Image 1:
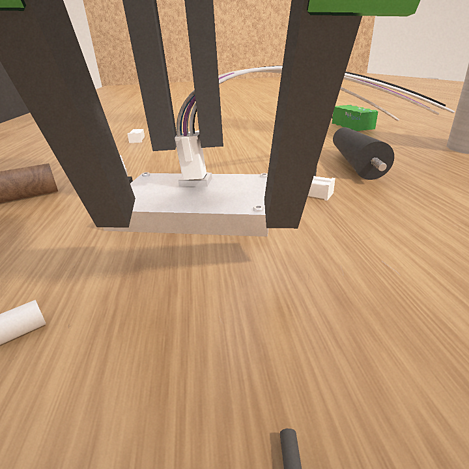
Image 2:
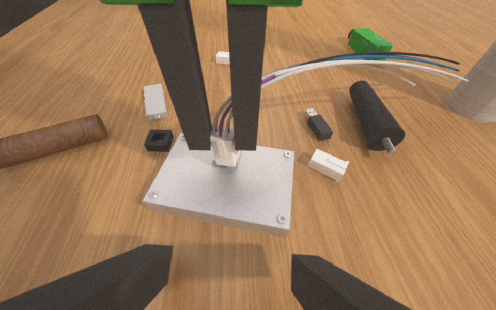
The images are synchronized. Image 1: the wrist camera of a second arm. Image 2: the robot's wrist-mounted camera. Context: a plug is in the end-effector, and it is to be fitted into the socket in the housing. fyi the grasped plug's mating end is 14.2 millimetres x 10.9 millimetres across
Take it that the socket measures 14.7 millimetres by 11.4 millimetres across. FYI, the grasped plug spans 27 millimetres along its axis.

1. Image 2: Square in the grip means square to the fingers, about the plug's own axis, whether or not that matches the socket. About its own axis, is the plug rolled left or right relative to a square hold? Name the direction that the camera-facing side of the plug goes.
left

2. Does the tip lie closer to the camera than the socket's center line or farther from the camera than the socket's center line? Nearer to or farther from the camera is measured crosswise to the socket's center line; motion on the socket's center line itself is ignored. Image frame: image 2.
closer

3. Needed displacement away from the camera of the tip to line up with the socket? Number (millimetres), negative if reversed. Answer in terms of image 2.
7.8

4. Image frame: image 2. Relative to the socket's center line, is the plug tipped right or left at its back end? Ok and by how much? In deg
left, 4.3°

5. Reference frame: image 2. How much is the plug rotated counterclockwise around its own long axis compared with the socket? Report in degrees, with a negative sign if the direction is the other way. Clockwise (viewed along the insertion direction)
0.3
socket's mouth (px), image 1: [195, 176]
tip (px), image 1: [194, 176]
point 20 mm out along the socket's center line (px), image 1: [192, 146]
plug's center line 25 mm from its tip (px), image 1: [187, 138]
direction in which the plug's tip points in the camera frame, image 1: [0.11, 0.87, 0.48]
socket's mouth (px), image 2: [227, 154]
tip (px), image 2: [227, 160]
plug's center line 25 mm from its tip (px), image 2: [222, 136]
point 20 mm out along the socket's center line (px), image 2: [226, 135]
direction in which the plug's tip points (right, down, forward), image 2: [0.05, 0.65, 0.76]
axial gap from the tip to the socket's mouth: 2.2 mm
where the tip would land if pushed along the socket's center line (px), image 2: [227, 162]
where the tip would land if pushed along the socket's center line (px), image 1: [195, 179]
